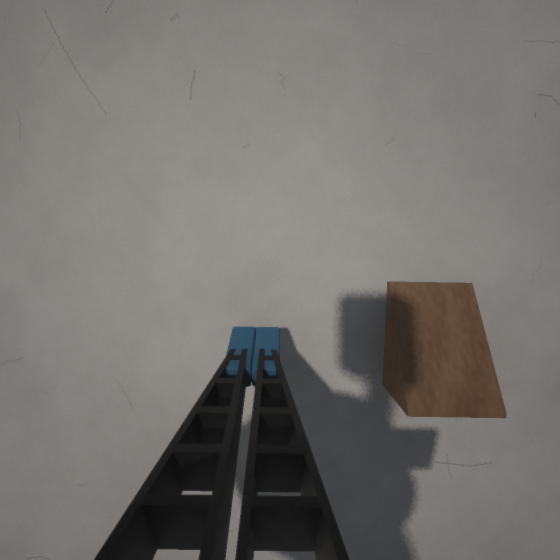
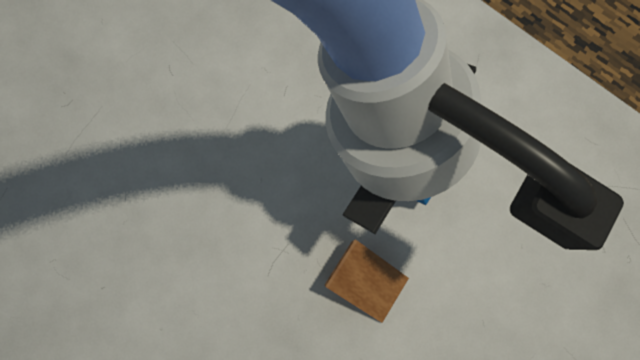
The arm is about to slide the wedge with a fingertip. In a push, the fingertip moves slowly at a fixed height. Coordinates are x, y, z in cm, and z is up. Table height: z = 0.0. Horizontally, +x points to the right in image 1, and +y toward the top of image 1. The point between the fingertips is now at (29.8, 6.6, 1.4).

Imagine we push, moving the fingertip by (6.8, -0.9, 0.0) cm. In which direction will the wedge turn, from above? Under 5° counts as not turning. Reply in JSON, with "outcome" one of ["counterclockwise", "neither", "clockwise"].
{"outcome": "neither"}

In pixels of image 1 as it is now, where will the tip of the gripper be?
(407, 353)

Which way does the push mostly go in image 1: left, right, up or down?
right

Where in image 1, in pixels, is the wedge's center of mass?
(434, 355)

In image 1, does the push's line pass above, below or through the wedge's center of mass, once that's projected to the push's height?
Through it

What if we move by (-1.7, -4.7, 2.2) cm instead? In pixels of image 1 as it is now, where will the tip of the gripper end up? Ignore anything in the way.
(209, 470)
